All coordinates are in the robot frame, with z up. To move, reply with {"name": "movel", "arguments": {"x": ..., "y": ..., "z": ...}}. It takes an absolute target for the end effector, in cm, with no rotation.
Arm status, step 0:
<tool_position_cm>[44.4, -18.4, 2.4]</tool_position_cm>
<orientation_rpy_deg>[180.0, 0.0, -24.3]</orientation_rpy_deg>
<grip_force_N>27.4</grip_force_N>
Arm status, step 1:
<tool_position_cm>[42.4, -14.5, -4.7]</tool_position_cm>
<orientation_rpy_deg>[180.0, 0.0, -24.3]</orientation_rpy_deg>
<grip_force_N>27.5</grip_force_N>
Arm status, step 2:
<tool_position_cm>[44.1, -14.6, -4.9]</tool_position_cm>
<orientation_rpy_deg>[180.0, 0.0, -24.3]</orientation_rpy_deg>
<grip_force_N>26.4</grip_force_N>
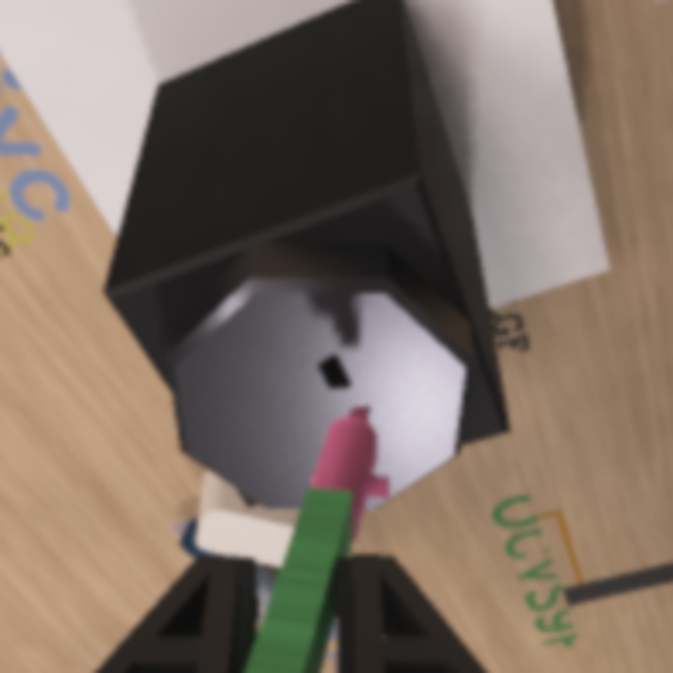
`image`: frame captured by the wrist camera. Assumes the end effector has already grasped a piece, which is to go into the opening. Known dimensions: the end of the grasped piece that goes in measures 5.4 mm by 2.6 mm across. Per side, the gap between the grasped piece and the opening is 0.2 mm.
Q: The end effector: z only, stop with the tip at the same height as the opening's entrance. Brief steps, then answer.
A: Now at [44.1, -14.6, -4.9]
Move by [0.0, 0.0, -0.9]
x: 44.1 + 0.0 = 44.1
y: -14.6 + 0.0 = -14.6
z: -4.9 - 0.9 = -5.8
So: {"name": "movel", "arguments": {"x": 44.1, "y": -14.6, "z": -5.8}}

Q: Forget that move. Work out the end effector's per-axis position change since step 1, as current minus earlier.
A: [1.7, -0.1, -0.2]

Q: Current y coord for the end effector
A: -14.6
